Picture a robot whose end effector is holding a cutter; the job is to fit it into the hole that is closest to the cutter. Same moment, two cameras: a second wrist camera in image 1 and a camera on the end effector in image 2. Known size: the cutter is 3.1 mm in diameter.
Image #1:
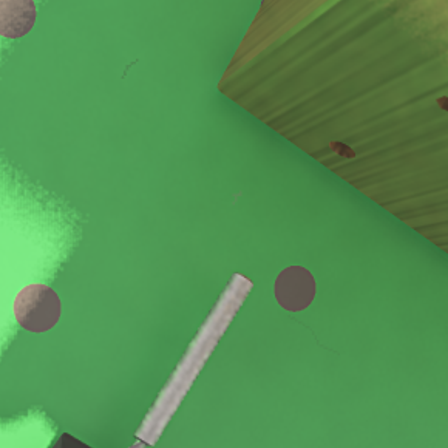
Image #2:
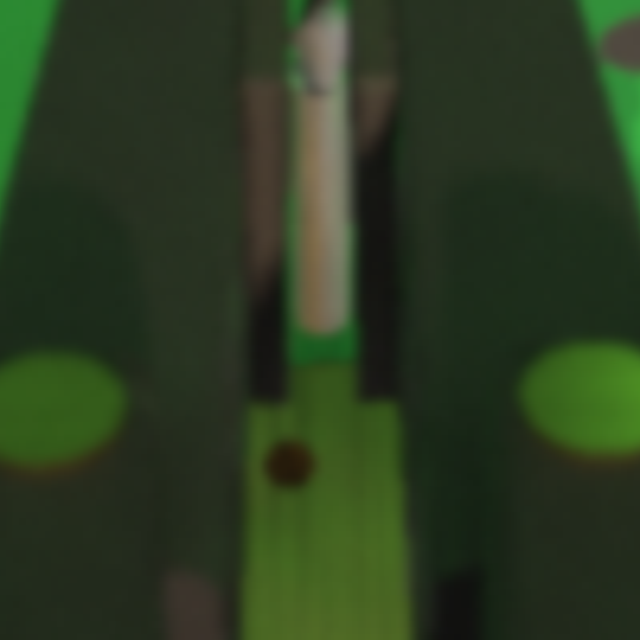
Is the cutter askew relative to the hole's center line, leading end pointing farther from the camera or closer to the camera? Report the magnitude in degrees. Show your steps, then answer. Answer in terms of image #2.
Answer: Leading end at [321, 314]
20 mm back along its center line: [319, 116]
If it were straight, that would be at [307, 137]
The difference has a component of 19.6 px farther from the camera
At about 15.86 px/mm, that's 19.6 / 15.86 = 1.2 mm
Its tail end leans asin(1.2 / 20) = 3° that way, so its leading end points closer to the camera
Answer: 3° closer
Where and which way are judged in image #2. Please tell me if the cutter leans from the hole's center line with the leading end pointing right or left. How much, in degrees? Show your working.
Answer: Leading end at [321, 314]
20 mm back along its center line: [319, 116]
If it were straight, that would be at [307, 137]
The difference has a component of 14.2 px right
At about 18.52 px/mm, that's 14.2 / 18.52 = 0.8 mm
Its tail end leans asin(0.8 / 20) = 2° that way, so its leading end points left
Answer: 2° left
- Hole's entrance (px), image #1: [342, 149]
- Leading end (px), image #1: [244, 277]
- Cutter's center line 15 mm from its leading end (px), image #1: [180, 380]
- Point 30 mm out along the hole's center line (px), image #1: [226, 359]
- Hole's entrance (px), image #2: [289, 464]
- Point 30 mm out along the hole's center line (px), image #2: [262, 239]
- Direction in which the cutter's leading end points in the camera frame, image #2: [0.00, 0.70, 0.71]
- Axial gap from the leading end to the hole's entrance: 20.0 mm
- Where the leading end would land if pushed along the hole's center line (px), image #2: [333, 456]
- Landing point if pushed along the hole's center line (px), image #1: [322, 137]
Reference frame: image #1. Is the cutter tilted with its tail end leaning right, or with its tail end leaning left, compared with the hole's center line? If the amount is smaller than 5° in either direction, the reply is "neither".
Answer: neither
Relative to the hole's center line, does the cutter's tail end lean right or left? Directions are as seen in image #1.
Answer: Left
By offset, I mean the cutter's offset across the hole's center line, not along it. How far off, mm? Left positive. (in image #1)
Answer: 3.0 mm
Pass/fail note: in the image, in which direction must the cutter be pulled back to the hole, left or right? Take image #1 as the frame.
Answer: Right
